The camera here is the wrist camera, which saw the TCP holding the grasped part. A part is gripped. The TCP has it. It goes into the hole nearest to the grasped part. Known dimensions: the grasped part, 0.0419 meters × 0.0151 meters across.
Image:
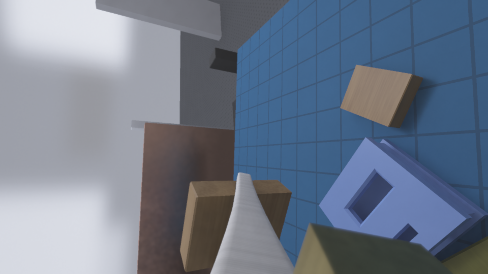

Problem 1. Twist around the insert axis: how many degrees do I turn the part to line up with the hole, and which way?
17.6°, clockwise
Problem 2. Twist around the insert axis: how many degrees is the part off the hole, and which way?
17.6°, counterclockwise
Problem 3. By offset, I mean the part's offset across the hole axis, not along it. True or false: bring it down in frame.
False
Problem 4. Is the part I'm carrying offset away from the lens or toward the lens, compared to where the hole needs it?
It's offset toward the lens.
